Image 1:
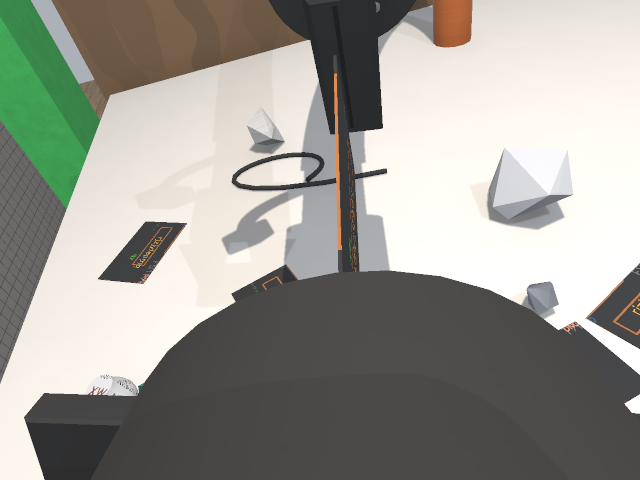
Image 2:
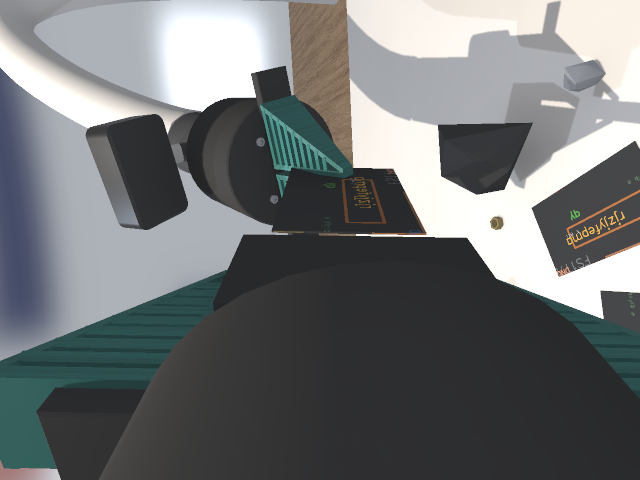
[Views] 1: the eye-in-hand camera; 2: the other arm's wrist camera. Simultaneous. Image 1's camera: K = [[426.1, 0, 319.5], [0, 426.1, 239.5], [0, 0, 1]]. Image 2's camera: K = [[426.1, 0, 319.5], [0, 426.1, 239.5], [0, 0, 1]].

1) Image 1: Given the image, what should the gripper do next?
It's lined up and straight, so push it straight in.

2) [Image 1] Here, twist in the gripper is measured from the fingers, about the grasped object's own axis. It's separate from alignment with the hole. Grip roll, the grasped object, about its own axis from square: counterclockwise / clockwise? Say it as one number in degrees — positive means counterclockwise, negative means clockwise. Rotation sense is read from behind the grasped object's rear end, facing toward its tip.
10
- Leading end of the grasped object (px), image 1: (345, 121)
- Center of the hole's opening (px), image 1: (344, 76)
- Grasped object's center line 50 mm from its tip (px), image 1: (350, 248)
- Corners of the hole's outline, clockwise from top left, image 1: (332, 8), (337, 8), (353, 126), (350, 127)
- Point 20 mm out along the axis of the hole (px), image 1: (346, 115)
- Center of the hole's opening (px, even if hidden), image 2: (351, 263)
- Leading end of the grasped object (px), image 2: (348, 232)
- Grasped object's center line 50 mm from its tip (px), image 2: (344, 189)
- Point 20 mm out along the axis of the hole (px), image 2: (348, 236)
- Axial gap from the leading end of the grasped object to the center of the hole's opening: 22.6 mm
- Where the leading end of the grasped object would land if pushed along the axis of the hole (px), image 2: (351, 263)
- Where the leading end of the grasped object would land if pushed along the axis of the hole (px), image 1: (344, 76)
